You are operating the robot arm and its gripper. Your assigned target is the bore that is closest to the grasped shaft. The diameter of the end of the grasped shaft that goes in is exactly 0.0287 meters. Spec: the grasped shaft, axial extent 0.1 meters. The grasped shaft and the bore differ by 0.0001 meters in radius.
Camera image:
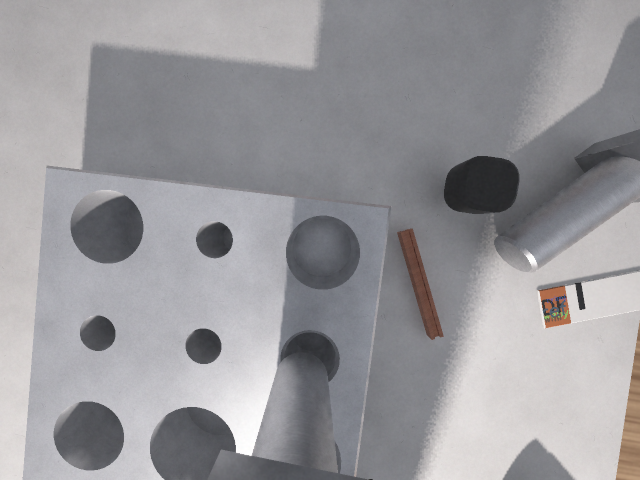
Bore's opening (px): (310, 359)
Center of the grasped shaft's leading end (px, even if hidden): (301, 376)
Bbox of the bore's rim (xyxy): [283, 333, 336, 384]
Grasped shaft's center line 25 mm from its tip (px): (299, 404)
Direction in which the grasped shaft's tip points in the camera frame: [-0.01, 0.02, 1.00]
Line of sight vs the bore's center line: 27°
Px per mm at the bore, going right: 1.8
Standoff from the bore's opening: 0.9 mm
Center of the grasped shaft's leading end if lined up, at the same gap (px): (309, 360)
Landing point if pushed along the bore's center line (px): (301, 375)
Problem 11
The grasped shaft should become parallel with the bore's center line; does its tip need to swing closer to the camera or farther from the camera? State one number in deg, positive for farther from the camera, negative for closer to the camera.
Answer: -3
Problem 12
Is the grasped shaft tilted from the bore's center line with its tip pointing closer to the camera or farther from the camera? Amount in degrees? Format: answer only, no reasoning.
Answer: 3° farther
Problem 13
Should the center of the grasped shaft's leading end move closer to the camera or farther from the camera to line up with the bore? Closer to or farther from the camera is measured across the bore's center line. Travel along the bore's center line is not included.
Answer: Closer
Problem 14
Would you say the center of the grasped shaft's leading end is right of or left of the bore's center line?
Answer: Left
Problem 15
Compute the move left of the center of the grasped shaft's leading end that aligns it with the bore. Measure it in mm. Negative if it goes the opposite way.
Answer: -3.7
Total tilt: 4°
